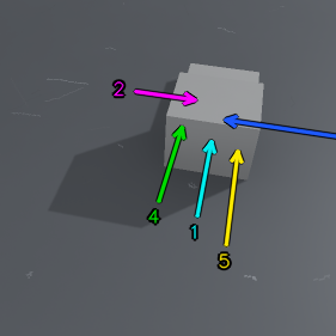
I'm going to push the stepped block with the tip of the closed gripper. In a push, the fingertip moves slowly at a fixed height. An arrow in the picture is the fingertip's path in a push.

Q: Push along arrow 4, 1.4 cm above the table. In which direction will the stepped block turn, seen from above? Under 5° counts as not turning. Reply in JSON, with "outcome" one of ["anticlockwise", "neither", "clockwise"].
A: {"outcome": "clockwise"}
